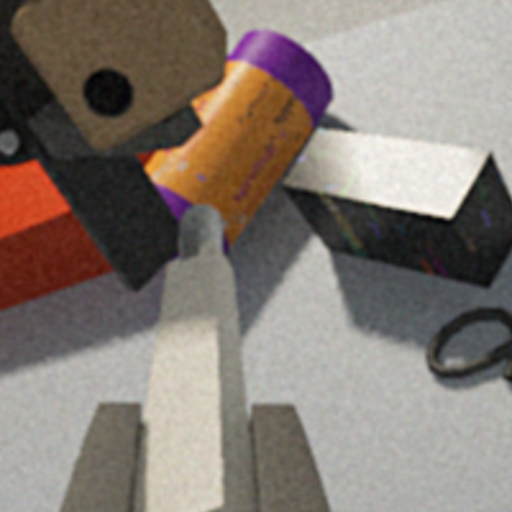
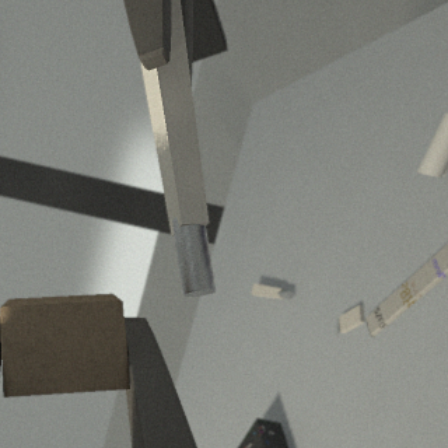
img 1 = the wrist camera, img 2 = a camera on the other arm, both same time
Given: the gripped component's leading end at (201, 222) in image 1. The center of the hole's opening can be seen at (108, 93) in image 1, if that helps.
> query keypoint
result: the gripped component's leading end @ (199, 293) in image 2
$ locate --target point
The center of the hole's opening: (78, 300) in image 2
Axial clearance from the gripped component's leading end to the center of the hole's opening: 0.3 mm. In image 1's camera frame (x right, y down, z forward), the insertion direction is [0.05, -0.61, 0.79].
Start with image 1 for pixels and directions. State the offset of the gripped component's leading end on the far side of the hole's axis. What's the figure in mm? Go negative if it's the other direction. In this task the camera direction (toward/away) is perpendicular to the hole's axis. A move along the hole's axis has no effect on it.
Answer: 22

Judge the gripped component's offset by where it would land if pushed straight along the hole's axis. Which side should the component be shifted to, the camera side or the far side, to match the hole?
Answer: The camera side, 22 mm.

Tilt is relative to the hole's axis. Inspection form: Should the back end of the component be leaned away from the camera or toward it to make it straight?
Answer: The back end should be leaned 2° away from the camera.

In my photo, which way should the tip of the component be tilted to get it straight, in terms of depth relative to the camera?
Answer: Toward the camera

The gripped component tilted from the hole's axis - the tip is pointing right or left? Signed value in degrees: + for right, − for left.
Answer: -1
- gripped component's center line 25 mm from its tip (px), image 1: (200, 291)
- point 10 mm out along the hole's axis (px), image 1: (101, 117)
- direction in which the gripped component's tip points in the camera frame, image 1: [0.03, -0.58, 0.81]
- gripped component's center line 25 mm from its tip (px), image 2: (184, 198)
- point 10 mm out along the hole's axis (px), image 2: (75, 259)
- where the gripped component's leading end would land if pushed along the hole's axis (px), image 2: (199, 294)
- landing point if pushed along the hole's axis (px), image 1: (201, 221)

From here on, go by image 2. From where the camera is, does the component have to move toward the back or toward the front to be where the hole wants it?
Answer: front

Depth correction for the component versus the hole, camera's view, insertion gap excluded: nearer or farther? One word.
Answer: nearer
